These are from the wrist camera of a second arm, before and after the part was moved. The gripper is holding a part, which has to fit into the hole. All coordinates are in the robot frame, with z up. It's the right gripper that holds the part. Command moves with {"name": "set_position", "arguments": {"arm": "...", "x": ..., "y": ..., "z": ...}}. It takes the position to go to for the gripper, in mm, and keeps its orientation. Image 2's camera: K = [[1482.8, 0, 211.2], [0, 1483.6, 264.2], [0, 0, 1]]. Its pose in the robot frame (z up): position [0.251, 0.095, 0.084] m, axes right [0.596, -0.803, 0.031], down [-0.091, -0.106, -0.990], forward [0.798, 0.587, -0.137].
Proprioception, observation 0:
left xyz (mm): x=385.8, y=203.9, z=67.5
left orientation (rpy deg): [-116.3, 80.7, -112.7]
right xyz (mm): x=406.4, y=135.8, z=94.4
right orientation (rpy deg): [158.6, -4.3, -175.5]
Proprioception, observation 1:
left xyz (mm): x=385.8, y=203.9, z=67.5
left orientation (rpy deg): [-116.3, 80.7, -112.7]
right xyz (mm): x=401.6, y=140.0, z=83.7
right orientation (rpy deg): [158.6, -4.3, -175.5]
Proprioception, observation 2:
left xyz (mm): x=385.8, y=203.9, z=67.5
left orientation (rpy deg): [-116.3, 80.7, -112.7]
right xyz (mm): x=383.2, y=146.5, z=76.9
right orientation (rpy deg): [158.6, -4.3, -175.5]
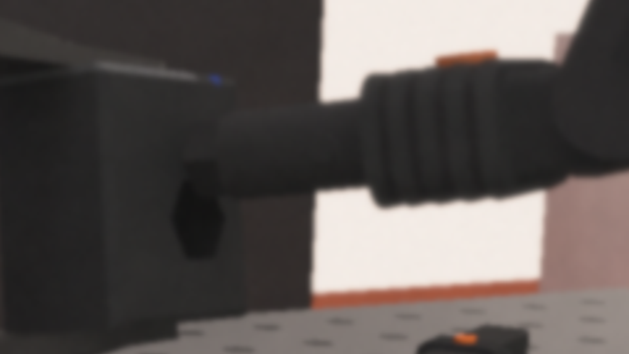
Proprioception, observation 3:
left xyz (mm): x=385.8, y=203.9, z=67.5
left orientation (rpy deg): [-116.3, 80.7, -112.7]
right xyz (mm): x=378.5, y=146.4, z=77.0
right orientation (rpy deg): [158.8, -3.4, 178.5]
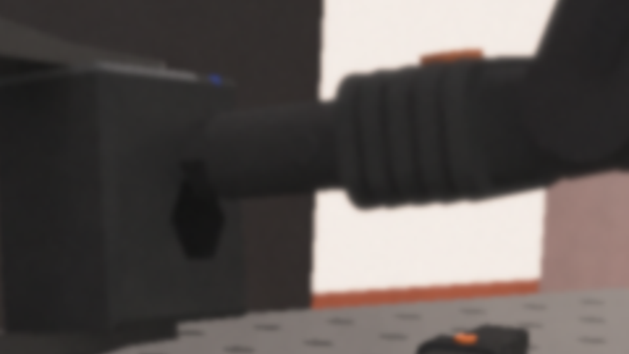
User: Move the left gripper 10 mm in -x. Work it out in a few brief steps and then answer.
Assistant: Now at x=385.8, y=203.9, z=67.5
Move by x=-10.0, y=0.0, z=0.0
x: 385.8 - 10.0 = 375.8
y: 203.9 + 0.0 = 203.9
z: 67.5 + 0.0 = 67.5
=> {"name": "set_position", "arguments": {"arm": "left", "x": 375.8, "y": 203.9, "z": 67.5}}

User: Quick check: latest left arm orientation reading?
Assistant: [-116.3, 80.7, -112.7]

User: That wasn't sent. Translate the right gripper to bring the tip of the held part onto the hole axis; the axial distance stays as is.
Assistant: {"name": "set_position", "arguments": {"arm": "right", "x": 378.5, "y": 145.4, "z": 70.6}}
